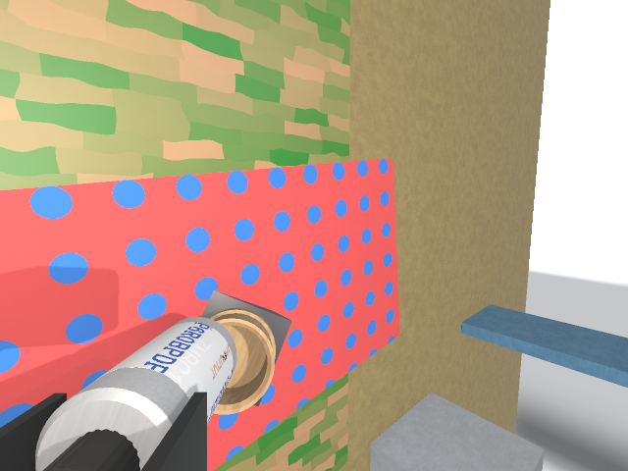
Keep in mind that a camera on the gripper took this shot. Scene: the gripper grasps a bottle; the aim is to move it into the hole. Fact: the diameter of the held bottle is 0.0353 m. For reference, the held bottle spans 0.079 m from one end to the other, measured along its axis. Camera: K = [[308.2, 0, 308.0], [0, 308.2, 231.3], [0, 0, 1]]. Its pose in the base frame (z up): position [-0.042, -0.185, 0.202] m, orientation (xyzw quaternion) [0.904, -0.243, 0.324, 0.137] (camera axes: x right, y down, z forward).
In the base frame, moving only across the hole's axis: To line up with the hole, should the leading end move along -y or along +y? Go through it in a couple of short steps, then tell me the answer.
Move right ≈ 12.3 mm, along [0.73, -0.43, 0.53]
Move toward the bottom of the picture ≈ 8.6 mm, along [-0.61, -0.77, 0.21]
y: 12.3 × -0.43 + 8.6 × -0.77 = -11.9 mm
=> -y
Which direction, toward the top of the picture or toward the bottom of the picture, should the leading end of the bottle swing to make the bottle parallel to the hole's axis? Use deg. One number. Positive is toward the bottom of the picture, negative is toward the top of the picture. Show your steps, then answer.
Leading end at [199, 354]
50 mm back along its center line: [140, 422]
If it were straight, that would be at [167, 392]
The difference has a component of 29.8 px toward the bottom of the picture
At about 3.68 px/mm, that's 29.8 / 3.68 = 8.1 mm
Its tail end leans asin(8.1 / 50) = 9° that way, so its leading end points toward the top of the picture
=> 9
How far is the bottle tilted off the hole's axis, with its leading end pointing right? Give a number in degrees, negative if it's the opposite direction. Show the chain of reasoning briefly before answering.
Leading end at [199, 354]
50 mm back along its center line: [140, 422]
If it were straight, that would be at [167, 392]
The difference has a component of 25.4 px left
At about 3.63 px/mm, that's 25.4 / 3.63 = 7.0 mm
Its tail end leans asin(7.0 / 50) = 8° that way, so its leading end points right
=> 8
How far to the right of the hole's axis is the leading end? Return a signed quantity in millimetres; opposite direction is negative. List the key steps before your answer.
Leading end at [199, 354], hole at [229, 365]
Gap along the axis ≈ 14.0 mm
Pushed straight in, it lands at [204, 348]
Its miss has a component of 25.5 px left
Scale that way ≈ 2.07 px/mm
Offset = 25.5 / 2.07 = 12.3 mm
=> -12.3
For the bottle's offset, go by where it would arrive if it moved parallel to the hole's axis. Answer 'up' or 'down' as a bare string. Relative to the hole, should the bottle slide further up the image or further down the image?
down
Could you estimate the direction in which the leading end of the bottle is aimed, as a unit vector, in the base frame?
[0.51, -0.40, -0.76]
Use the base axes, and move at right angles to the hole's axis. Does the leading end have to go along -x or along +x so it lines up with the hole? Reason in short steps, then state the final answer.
Move right ≈ 12.3 mm, along [0.73, -0.43, 0.53]
Move toward the bottom of the picture ≈ 8.6 mm, along [-0.61, -0.77, 0.21]
x: 12.3 × 0.73 + 8.6 × -0.61 = 3.7 mm
=> +x
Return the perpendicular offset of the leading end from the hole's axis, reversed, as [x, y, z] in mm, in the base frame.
[3.8, -11.9, 8.4]
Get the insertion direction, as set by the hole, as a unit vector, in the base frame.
[0.31, -0.48, -0.82]
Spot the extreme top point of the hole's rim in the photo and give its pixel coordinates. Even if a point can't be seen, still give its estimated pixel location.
[230, 326]
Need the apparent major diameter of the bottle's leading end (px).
69 px
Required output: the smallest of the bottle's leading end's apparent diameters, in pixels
68 px
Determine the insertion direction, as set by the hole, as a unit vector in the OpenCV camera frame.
[-0.16, 0.16, 0.97]
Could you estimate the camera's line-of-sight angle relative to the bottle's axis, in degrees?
27 degrees
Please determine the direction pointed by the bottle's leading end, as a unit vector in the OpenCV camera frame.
[-0.01, 0.00, 1.00]
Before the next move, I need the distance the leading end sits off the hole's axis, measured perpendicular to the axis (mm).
15.0 mm
